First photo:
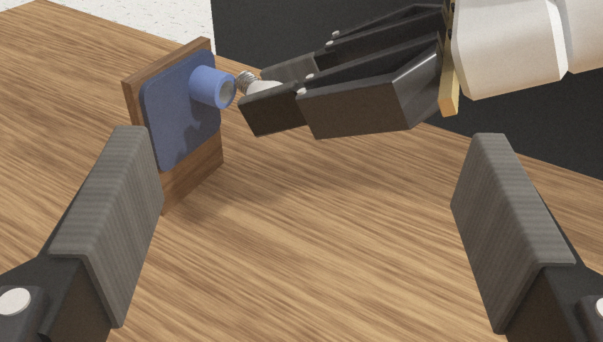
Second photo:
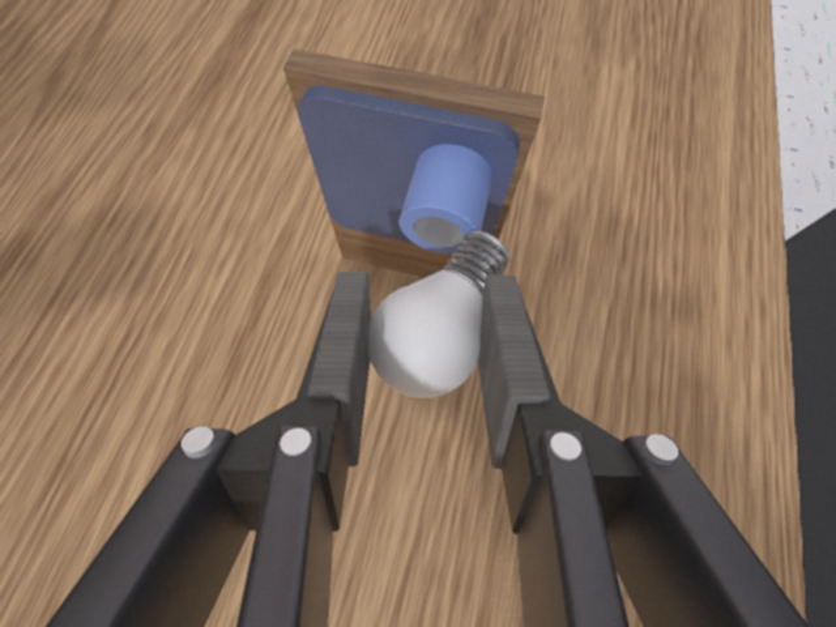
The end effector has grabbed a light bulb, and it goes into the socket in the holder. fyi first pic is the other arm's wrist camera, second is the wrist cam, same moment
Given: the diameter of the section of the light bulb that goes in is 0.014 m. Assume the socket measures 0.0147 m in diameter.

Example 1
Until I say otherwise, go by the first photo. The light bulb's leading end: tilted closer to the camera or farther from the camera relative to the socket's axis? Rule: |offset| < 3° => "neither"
farther
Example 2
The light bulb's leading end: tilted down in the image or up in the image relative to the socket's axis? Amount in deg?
17.0° up
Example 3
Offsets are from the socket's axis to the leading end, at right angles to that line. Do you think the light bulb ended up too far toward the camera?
No
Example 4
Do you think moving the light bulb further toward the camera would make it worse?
No
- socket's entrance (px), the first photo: (226, 91)
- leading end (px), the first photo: (243, 79)
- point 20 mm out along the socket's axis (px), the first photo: (252, 101)
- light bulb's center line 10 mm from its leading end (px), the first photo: (252, 87)
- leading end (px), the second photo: (489, 247)
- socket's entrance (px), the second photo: (438, 232)
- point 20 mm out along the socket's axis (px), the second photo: (420, 296)
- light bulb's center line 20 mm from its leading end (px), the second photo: (448, 305)
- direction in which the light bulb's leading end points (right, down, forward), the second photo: [0.57, -0.79, 0.21]
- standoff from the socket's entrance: 2 mm
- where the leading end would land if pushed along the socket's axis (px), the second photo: (491, 239)
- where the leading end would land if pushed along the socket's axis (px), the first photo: (240, 78)
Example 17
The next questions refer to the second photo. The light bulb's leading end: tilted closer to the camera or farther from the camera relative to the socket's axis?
closer
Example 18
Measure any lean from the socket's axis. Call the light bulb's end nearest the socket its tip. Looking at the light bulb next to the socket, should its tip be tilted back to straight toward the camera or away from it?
Its tip should be tilted back away from the camera.
